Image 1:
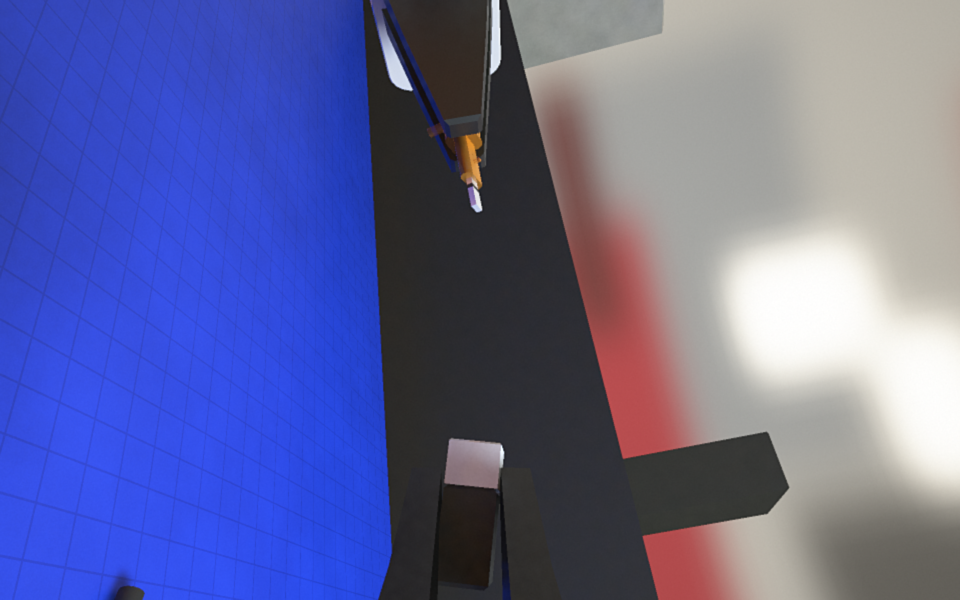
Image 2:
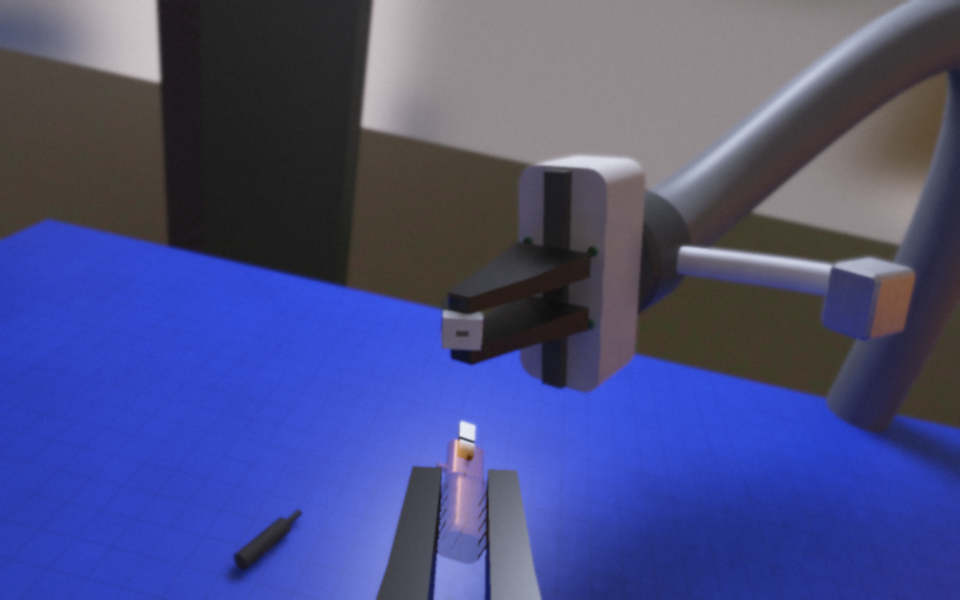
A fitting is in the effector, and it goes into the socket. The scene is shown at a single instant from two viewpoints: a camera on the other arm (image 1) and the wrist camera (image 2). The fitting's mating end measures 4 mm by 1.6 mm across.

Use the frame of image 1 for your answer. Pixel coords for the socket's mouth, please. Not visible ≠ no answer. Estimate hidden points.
[477, 444]
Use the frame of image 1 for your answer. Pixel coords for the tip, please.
[476, 208]
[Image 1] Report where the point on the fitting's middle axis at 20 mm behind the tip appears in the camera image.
[465, 150]
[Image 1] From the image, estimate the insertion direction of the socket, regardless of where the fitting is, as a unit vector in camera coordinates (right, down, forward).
[-0.10, 0.93, -0.34]
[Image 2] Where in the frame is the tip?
[466, 425]
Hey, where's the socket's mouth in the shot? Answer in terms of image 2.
[462, 334]
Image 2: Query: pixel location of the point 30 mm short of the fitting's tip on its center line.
[463, 511]
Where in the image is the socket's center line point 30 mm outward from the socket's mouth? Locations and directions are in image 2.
[465, 359]
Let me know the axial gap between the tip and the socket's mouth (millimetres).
64.4 mm
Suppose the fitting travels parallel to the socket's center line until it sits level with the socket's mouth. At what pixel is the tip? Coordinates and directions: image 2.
[458, 352]
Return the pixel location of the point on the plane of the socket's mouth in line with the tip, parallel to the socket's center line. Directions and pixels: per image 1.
[448, 442]
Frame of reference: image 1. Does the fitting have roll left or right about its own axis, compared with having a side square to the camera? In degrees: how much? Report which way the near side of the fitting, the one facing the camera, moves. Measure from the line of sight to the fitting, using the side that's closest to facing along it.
Hard to tell from this view: probably between 30° left and 2° right. A closer look or another angle would help.
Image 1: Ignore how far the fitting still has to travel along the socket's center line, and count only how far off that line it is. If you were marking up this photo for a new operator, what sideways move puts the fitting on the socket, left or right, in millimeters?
Right, 7.0 mm
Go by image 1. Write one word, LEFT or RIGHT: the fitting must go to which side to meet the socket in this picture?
RIGHT
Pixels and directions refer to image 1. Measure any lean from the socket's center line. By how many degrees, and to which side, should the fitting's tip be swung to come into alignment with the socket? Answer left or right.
15 degrees, left
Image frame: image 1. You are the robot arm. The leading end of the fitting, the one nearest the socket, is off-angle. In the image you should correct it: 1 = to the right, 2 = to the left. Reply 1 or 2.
2
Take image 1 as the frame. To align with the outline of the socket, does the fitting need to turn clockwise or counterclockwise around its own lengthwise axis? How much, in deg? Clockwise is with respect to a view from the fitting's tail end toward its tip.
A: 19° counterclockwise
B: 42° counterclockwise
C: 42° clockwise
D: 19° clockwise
A
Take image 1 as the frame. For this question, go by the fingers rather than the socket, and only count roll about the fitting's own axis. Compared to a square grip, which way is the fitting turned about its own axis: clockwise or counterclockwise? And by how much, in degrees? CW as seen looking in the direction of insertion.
clockwise, 20°
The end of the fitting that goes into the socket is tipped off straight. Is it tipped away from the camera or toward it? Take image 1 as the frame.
toward
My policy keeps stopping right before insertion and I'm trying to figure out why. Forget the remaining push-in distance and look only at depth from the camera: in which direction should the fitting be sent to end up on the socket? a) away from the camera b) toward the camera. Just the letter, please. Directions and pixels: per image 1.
b
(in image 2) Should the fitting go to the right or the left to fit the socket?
It should go to the right.
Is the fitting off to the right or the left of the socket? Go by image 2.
It's off to the left.
